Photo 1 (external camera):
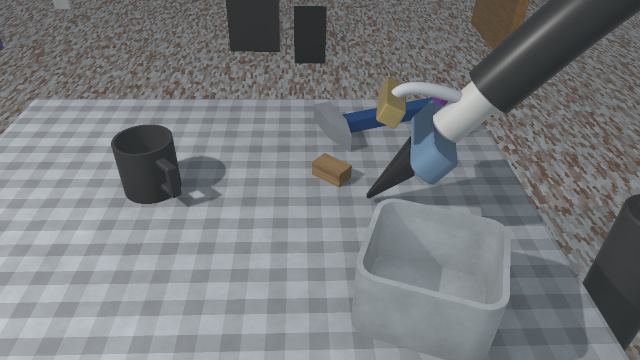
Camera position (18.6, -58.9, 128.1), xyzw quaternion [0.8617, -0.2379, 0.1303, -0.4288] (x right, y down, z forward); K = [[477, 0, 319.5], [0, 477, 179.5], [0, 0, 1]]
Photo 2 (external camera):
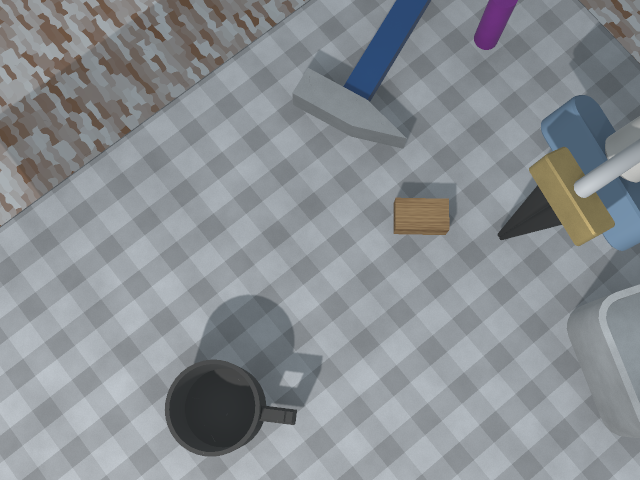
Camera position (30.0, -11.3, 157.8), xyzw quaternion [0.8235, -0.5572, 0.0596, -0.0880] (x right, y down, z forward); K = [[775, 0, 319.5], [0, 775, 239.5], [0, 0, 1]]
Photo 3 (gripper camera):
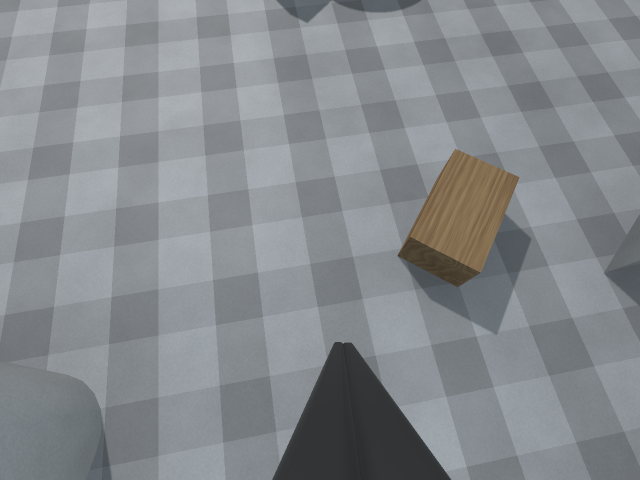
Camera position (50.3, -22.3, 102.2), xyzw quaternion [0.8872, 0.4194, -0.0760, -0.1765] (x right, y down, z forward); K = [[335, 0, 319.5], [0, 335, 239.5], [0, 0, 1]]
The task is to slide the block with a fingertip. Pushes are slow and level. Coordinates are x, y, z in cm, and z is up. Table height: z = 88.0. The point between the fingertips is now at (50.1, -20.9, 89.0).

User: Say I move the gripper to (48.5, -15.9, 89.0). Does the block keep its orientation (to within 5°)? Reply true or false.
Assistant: false

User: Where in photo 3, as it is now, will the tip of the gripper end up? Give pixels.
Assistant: (404, 237)

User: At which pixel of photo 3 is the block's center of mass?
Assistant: (456, 217)

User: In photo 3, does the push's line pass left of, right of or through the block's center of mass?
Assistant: Left of it

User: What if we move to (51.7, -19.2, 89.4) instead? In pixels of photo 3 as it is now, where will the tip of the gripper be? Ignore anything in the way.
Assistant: (407, 349)

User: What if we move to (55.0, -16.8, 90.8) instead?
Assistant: (543, 380)

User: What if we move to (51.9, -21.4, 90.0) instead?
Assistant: (367, 397)
